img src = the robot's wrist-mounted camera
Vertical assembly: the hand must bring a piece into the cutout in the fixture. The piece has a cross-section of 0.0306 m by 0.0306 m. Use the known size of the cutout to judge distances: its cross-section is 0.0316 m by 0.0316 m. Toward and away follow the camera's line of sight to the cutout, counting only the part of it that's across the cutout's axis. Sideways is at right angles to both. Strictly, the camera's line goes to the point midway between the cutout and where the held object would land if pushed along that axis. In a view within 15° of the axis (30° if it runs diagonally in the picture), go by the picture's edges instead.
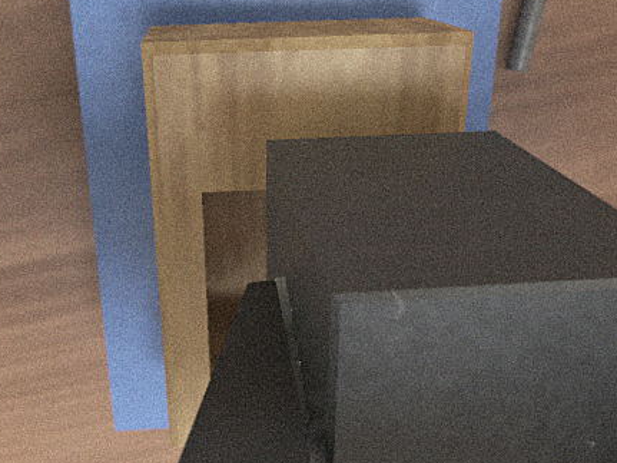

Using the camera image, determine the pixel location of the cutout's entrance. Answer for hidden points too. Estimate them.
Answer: [309, 286]
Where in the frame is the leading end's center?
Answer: [374, 239]
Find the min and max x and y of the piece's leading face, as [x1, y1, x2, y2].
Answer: [270, 133, 488, 335]
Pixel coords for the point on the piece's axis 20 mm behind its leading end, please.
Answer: [418, 309]
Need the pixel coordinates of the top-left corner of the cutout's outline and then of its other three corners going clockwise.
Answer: [201, 192], [418, 183], [405, 369], [210, 379]
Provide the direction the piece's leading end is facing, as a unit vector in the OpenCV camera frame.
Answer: [-0.08, -0.39, 0.92]
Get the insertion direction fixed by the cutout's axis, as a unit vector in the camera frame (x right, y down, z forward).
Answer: [-0.05, -0.36, 0.93]
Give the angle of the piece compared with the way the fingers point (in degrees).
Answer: 16
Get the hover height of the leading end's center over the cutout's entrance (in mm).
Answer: 5.7
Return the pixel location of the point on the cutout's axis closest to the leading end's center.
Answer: [315, 303]
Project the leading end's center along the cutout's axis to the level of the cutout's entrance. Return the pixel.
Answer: [365, 224]
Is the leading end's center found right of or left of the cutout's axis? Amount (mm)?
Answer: 11.4 mm right
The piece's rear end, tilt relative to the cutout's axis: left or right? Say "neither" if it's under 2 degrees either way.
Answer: neither
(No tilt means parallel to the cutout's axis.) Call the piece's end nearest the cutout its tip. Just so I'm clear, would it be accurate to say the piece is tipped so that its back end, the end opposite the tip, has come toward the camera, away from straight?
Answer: No
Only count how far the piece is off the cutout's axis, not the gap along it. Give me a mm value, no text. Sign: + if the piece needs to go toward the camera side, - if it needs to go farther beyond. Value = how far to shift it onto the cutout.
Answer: -5.5
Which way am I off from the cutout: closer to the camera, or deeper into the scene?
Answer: Closer to the camera.
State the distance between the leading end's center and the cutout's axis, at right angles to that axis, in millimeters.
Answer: 12.7
